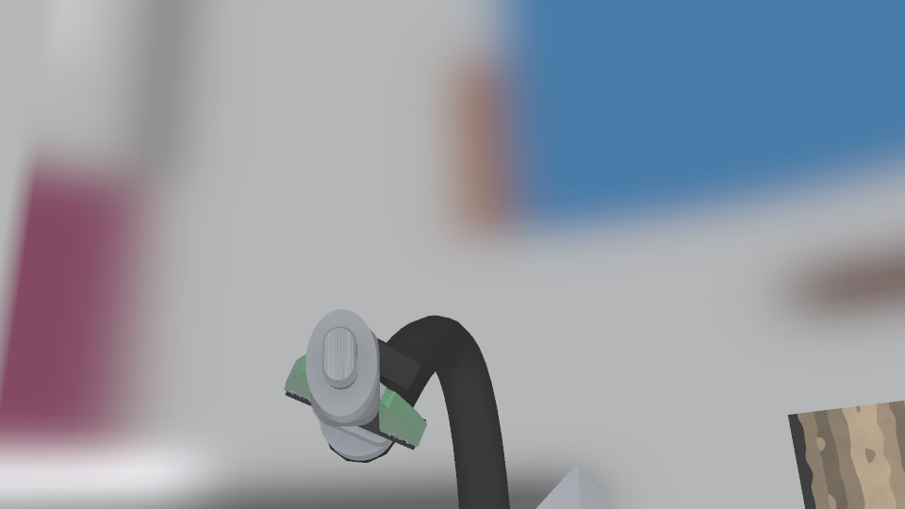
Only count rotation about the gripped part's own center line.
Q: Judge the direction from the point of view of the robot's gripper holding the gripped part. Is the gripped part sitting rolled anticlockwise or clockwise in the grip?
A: clockwise
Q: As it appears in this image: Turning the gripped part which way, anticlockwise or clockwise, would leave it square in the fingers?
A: clockwise
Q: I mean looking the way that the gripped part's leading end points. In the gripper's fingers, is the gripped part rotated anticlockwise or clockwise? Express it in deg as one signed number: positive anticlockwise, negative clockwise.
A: -25
